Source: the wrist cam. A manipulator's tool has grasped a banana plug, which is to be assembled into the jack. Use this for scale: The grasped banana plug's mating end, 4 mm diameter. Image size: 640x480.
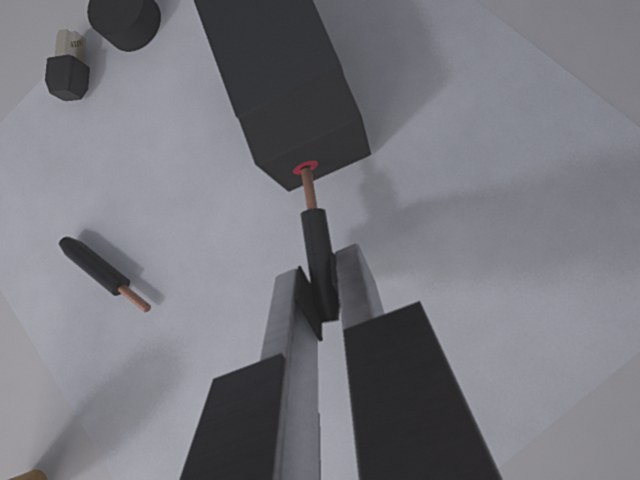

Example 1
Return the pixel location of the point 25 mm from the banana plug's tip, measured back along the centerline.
(315, 230)
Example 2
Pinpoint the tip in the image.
(306, 169)
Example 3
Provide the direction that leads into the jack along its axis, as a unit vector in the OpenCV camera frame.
[-0.35, -0.92, 0.19]
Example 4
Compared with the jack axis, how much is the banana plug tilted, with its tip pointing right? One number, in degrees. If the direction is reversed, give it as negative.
+11
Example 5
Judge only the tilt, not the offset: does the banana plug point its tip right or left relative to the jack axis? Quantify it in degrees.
11 deg right
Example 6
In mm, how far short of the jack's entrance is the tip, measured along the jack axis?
1.5 mm
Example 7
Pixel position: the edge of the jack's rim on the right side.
(311, 165)
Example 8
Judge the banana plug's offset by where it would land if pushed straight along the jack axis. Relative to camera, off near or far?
Near
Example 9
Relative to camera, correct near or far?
Far
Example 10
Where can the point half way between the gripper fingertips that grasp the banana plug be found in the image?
(325, 279)
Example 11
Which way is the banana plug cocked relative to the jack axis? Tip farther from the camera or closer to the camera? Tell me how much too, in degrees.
5 deg farther
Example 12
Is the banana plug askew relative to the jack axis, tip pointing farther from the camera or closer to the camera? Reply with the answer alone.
Farther
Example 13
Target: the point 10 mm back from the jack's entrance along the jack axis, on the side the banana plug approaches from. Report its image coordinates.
(314, 190)
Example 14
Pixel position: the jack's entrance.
(305, 167)
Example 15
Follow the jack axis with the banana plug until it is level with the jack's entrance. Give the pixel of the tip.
(304, 165)
